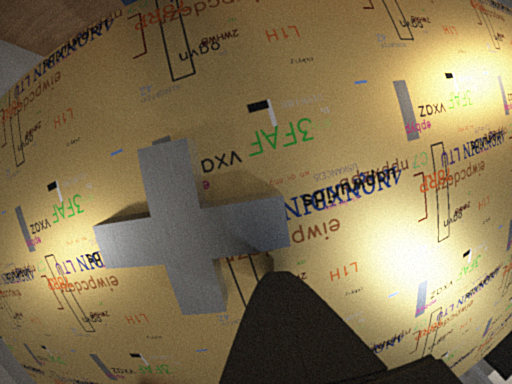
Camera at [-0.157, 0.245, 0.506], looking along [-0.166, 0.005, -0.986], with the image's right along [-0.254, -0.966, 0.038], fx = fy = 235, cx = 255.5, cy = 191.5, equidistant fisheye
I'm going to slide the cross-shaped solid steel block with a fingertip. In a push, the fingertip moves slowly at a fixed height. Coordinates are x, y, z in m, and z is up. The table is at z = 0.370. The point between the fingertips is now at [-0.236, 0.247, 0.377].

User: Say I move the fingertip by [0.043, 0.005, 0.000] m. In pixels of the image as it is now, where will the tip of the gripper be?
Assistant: [250, 218]

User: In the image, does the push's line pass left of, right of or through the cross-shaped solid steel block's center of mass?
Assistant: Right of it

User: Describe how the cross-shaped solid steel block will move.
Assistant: It slides, and turns counterclockwise by about 20° (seen from above).
